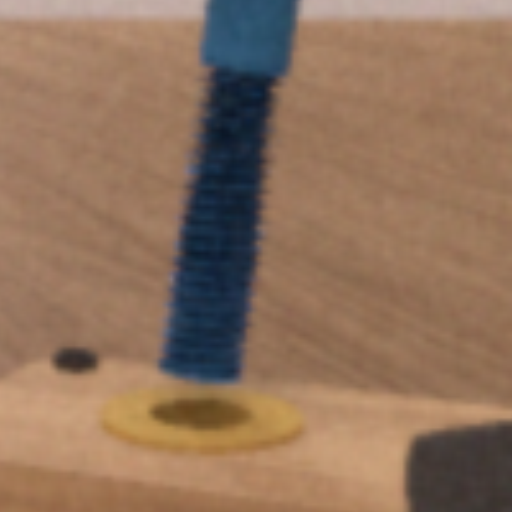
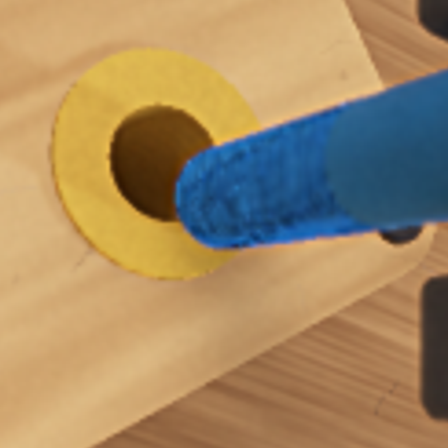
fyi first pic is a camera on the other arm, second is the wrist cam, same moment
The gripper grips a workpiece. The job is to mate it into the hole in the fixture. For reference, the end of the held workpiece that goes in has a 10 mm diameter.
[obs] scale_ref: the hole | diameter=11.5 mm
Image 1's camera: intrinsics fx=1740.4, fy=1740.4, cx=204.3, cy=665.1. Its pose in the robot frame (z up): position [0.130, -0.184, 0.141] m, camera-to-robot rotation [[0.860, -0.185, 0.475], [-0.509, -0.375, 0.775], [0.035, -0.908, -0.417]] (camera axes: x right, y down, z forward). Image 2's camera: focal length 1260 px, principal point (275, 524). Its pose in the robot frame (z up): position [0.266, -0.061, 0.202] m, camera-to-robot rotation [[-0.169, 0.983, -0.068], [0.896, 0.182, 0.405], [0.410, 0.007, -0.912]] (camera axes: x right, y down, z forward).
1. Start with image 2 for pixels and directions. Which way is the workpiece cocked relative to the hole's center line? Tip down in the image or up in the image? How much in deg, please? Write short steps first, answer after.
Tip at (221, 199)
30 mm back along its center line: (366, 166)
If it were straight, that would be at (369, 108)
The difference has a component of 56.4 px down in the image
At about 13.24 px/mm, that's 56.4 / 13.24 = 4.3 mm
Its rear end leans asin(4.3 / 30) = 8° that way, so its tip points up in the image
Final answer: 8° up

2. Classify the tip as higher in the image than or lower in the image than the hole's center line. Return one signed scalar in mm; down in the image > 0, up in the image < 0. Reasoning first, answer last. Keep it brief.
Tip at (221, 199), hole at (166, 163)
Gap along the axis ≈ 2.6 mm
Pushed straight in, it lands at (211, 205)
Its miss has a component of 37.1 px down in the image
Scale that way ≈ 10.16 px/mm
Offset = 37.1 / 10.16 = 3.7 mm
Final answer: +3.7
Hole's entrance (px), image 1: (201, 413)
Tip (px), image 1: (199, 375)
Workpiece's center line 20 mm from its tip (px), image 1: (226, 192)
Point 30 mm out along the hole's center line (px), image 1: (211, 128)
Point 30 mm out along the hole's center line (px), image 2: (297, 62)
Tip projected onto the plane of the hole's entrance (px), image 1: (198, 398)
